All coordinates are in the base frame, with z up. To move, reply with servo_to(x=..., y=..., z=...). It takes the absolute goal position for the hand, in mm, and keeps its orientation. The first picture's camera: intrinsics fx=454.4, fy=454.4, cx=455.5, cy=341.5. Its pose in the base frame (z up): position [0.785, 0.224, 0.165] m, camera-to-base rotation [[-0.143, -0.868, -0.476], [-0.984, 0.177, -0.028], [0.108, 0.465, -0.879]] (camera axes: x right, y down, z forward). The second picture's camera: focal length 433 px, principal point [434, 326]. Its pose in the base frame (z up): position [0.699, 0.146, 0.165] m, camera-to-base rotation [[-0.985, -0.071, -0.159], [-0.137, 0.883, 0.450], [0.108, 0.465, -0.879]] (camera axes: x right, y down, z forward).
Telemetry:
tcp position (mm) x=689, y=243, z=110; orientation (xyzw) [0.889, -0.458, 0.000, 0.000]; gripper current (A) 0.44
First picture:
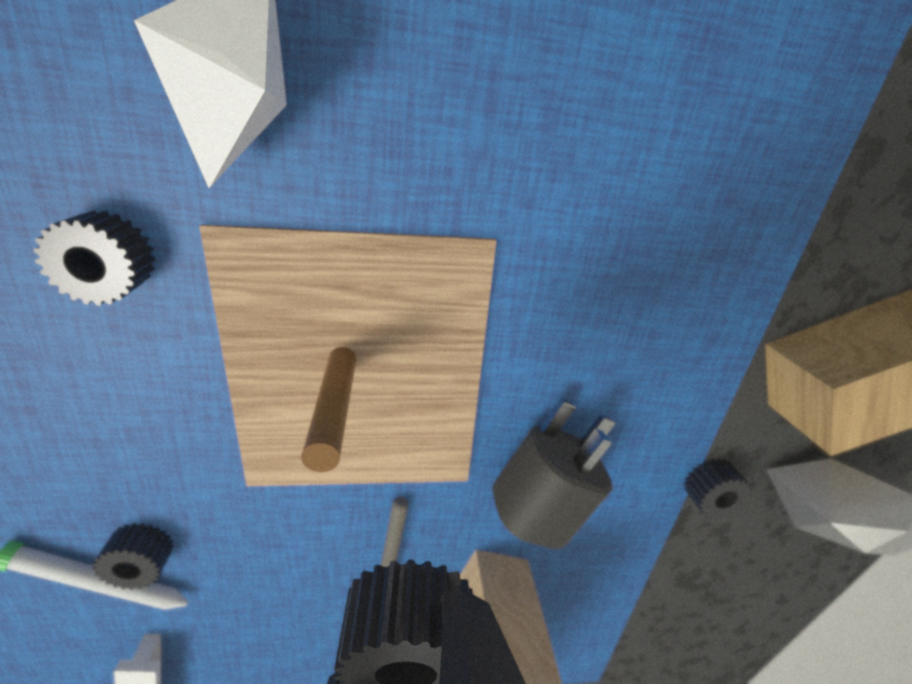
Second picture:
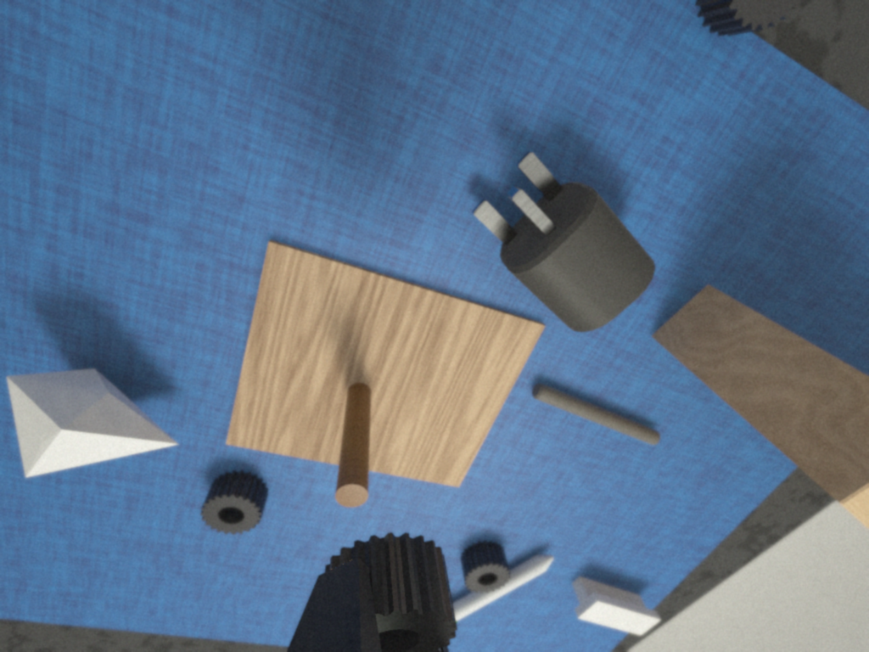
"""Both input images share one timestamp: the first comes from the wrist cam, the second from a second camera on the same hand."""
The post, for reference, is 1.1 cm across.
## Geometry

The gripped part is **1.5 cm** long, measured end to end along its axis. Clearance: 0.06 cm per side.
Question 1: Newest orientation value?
[0.889, -0.458, 0.000, 0.000]

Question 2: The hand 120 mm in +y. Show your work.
Now at x=689, y=243, z=110
Move by x=0, y=120, z=0
x: 689 + 0 = 689
y: 243 + 120 = 363
z: 110 + 0 = 110
Final answer: servo_to(x=689, y=363, z=110)

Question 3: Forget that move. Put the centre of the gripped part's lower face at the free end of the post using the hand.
servo_to(x=698, y=267, z=69)
